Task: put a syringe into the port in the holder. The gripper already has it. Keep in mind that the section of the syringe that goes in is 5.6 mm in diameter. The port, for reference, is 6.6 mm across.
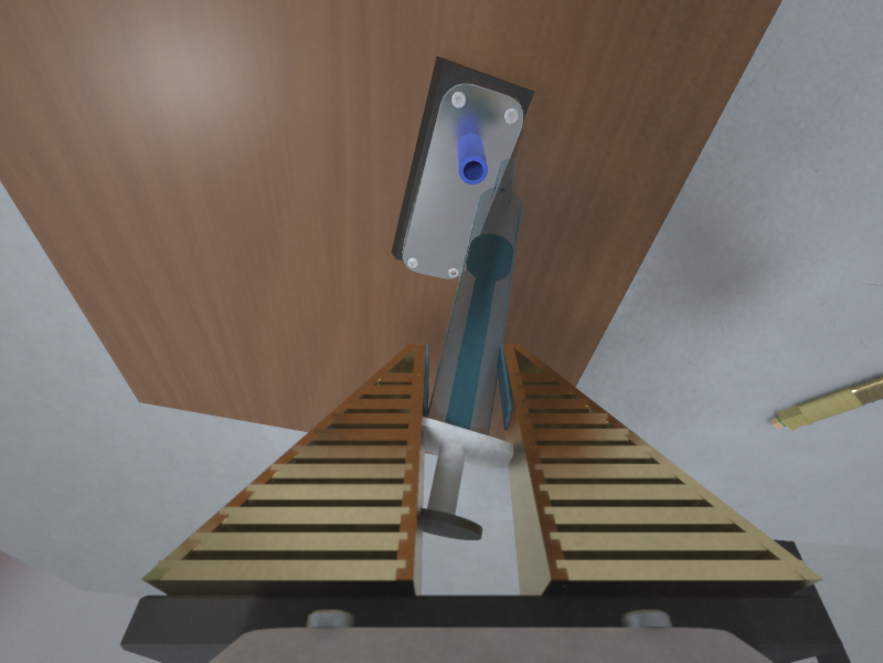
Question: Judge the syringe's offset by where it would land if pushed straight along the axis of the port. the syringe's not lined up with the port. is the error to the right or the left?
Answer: to the right

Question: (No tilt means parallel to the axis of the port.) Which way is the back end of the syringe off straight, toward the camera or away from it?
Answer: Away from the camera, by 7.8°.

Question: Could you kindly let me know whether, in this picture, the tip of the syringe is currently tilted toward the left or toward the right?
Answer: The tip is tilted toward the right.

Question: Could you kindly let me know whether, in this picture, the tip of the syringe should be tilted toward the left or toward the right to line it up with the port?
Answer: The tip should be tilted toward the left.

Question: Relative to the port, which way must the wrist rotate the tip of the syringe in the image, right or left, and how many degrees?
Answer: Left, 14.1 degrees
